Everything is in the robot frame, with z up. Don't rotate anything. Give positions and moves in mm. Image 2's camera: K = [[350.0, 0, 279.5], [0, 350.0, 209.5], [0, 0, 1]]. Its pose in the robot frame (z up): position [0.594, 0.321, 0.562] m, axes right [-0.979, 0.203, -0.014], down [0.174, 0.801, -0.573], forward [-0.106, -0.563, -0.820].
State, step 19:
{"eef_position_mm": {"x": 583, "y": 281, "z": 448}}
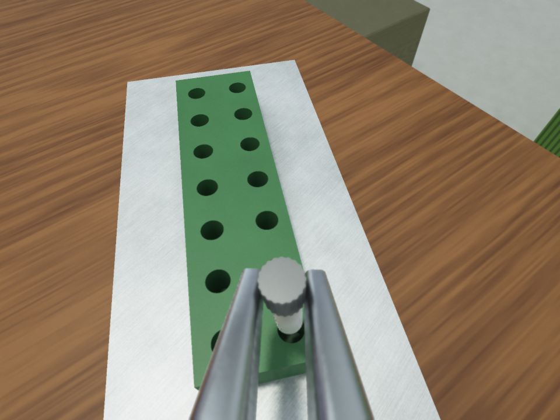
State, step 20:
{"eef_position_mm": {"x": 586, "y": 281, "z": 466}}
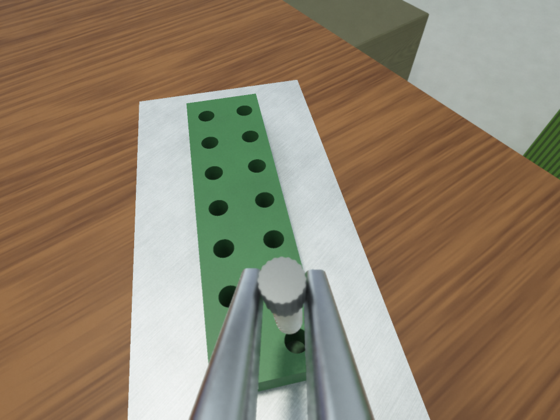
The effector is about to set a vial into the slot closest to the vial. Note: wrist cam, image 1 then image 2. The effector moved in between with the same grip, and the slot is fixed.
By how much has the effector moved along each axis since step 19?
{"x": 3, "y": 0, "z": 18}
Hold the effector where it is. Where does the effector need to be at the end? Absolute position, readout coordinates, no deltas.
{"x": 586, "y": 281, "z": 466}
